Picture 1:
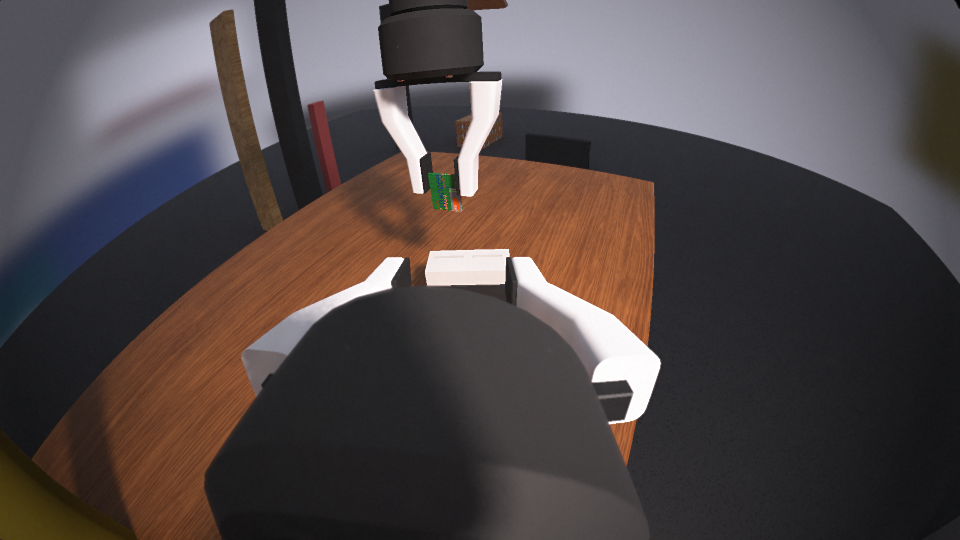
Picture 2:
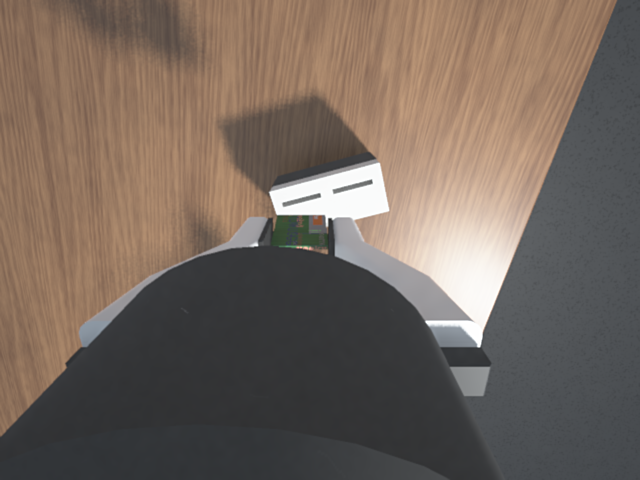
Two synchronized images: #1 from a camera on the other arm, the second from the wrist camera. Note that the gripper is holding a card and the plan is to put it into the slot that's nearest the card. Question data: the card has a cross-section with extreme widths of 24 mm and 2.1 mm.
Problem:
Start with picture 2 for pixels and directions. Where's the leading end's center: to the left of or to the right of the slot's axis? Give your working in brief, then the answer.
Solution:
Leading end at (301, 216), slot at (301, 200)
Gap along the axis ≈ 43.1 mm
Pushed straight in, it lands at (305, 194)
Its miss has a component of 2.6 px to the right
Scale that way ≈ 1.61 px/mm
Offset = 2.6 / 1.61 = 1.6 mm
Answer: Right
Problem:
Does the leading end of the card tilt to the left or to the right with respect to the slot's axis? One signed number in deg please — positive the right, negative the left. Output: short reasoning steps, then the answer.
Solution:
Leading end at (301, 216)
30 mm back along its center line: (299, 245)
If it were straight, that would be at (297, 238)
The difference has a component of 2.9 px to the right
At about 2.38 px/mm, that's 2.9 / 2.38 = 1.2 mm
Its back end leans asin(1.2 / 30) = 2° that way, so its leading end points to the left
Answer: -2
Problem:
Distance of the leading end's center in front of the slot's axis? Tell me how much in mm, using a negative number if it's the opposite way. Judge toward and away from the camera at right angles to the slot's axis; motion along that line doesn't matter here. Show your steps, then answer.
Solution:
Picture 2: leading end at (301, 216), slot at (301, 200)
Picture 1: leading end at (447, 209), slot at (448, 256)
Let g be the gap along the axis, d the offset away from picture 2's camera, and s the offset to the right in picture 2
s ≈ 1.6 mm
In picture 2 it looks 7.9 mm out along the axis: 0.27 g + 0.96 d - 0.01 s = 7.9
In picture 1 it looks 37.0 mm out along the axis: 0.83 g - 0.45 d - 0.32 s = 37.0
Solving: g = 43.1 mm, d = -3.9 mm
Answer: +3.9
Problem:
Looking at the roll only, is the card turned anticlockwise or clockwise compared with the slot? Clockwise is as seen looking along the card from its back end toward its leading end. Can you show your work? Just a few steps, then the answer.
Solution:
Across its leading end, its midline runs from (277, 216) to (325, 216)
Matched to the slot, that would run from (278, 222) to (324, 210)
So it's rolled about 15° clockwise
Answer: Clockwise
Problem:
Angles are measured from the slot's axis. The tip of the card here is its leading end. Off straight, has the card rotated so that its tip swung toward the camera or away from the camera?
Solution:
Toward the camera
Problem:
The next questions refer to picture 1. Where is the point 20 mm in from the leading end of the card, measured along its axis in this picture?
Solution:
(445, 187)
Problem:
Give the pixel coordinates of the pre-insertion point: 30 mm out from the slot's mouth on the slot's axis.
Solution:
(445, 226)
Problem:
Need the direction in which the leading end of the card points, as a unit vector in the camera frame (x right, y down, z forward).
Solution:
[0.06, 0.71, 0.70]
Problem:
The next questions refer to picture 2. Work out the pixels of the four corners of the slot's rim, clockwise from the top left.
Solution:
(281, 202), (320, 192), (321, 197), (282, 207)
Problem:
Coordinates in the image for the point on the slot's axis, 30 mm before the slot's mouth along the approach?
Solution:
(298, 214)
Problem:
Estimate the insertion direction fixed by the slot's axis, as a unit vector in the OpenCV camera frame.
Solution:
[0.00, -0.37, 0.93]
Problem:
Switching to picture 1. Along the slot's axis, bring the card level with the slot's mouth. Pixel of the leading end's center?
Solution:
(452, 255)
